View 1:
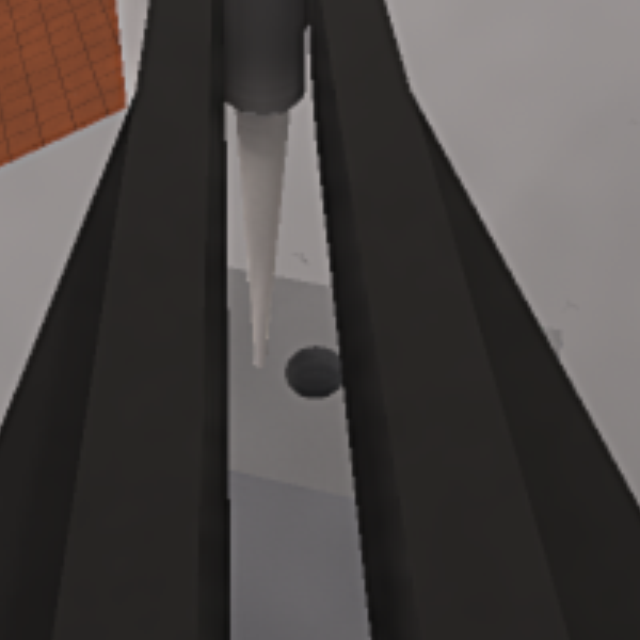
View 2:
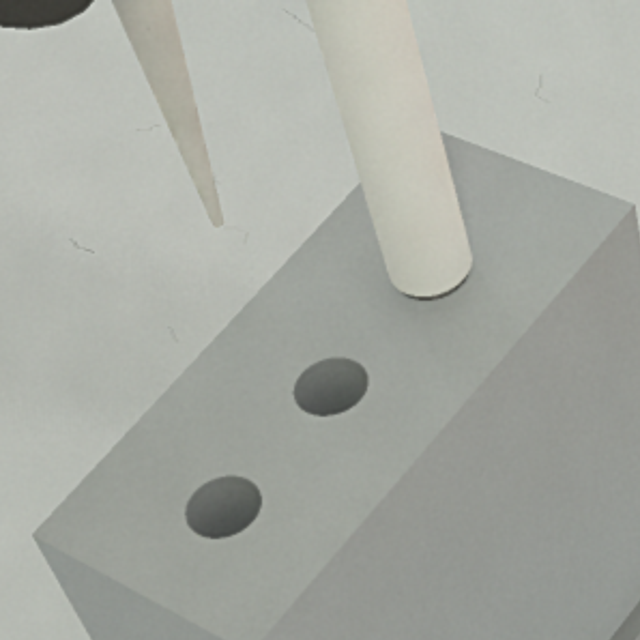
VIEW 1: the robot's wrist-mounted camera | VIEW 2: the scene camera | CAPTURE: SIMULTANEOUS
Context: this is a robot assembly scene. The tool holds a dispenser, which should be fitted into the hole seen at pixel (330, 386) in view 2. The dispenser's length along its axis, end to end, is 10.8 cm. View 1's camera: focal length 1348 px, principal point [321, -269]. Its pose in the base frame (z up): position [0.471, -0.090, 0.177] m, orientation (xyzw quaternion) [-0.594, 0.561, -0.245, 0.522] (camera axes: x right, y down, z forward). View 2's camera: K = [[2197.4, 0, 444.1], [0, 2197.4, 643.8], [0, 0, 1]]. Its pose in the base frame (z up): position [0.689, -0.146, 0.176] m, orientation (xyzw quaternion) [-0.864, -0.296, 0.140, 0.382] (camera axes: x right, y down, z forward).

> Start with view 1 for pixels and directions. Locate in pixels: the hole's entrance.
[315, 371]
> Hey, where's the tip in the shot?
[260, 363]
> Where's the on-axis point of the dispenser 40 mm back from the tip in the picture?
[263, 36]
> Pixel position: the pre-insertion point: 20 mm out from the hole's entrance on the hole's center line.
[311, 242]
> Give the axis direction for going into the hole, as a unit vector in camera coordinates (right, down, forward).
[0.02, 0.91, 0.42]
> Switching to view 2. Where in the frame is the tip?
[218, 222]
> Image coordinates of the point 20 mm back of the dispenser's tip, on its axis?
[162, 59]
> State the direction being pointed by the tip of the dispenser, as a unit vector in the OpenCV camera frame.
[0.14, 0.51, 0.85]
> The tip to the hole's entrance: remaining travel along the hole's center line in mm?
13.7 mm
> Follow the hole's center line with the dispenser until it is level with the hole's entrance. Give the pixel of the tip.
[257, 325]
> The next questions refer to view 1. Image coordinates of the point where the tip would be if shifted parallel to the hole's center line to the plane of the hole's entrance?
[265, 452]
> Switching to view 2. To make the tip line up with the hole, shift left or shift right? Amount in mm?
Right, 4.5 mm
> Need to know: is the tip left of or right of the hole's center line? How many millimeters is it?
Left, 4.5 mm
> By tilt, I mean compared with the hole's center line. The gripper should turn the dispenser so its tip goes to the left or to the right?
So the tip goes to the right.
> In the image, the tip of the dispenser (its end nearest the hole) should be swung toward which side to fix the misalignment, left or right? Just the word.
right
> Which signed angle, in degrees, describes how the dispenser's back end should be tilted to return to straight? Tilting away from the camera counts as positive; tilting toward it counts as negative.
+4.5°
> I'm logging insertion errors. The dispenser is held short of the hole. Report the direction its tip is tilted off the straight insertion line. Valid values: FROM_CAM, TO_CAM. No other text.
FROM_CAM
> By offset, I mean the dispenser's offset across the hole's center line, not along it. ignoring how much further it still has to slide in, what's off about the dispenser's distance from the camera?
it's too far
